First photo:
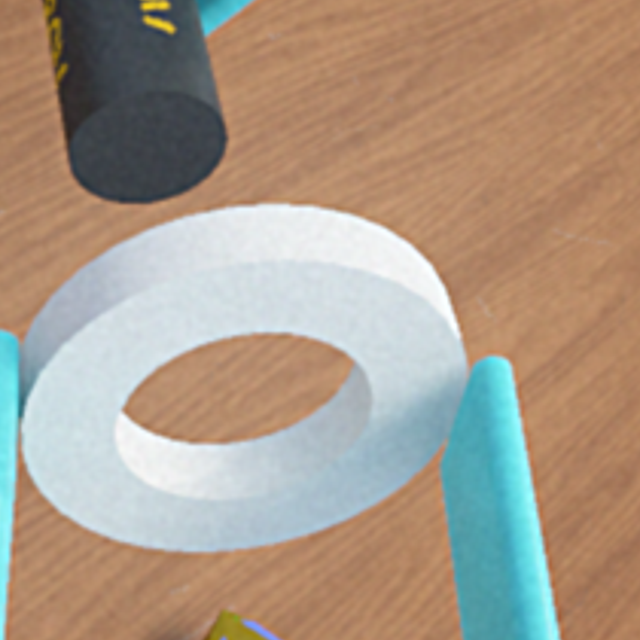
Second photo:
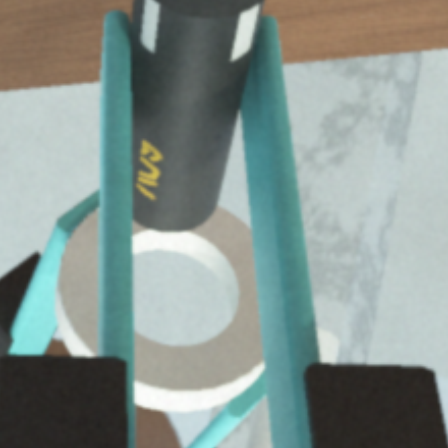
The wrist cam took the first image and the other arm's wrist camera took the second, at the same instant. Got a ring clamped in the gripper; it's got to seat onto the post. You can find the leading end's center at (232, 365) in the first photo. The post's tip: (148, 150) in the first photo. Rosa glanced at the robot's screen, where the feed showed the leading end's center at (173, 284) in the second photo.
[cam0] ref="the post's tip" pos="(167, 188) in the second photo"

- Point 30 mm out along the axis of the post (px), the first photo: (194, 384)
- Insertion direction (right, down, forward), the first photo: [-0.12, -0.83, 0.54]
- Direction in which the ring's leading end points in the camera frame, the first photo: [-0.10, -0.78, 0.62]
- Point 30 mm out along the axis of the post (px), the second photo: (153, 278)
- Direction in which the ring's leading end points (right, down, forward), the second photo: [0.11, -0.66, -0.75]
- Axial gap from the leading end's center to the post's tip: 27.7 mm
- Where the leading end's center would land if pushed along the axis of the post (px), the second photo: (188, 202)
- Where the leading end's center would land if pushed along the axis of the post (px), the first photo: (186, 152)
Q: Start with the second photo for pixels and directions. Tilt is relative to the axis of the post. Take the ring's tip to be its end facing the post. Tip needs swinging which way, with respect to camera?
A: Toward the camera.
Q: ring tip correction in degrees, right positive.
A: -4
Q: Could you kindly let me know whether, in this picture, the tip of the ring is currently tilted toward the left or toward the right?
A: The tip is tilted toward the right.
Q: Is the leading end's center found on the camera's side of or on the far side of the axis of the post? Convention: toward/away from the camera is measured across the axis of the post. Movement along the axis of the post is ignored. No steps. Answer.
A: Camera's side
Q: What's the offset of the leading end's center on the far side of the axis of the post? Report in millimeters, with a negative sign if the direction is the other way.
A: -1.8
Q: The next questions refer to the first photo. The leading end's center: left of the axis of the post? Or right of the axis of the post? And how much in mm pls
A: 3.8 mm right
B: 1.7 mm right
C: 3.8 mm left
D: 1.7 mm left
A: A
